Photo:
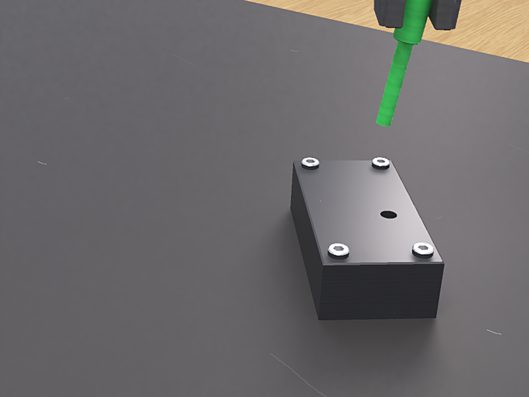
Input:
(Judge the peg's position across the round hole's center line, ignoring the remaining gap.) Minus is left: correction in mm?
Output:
5.1 mm
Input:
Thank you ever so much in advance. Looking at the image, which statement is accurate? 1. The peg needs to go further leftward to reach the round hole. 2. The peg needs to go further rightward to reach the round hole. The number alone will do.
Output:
2
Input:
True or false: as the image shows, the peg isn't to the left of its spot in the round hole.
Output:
False
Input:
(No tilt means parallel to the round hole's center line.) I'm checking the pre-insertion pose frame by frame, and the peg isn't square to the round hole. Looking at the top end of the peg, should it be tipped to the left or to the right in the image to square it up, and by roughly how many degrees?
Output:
To the left, about 8°
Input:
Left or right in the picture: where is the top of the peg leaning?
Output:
Right
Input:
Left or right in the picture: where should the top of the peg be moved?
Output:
Left
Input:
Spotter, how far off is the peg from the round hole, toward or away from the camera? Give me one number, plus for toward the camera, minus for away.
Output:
-9.8 mm
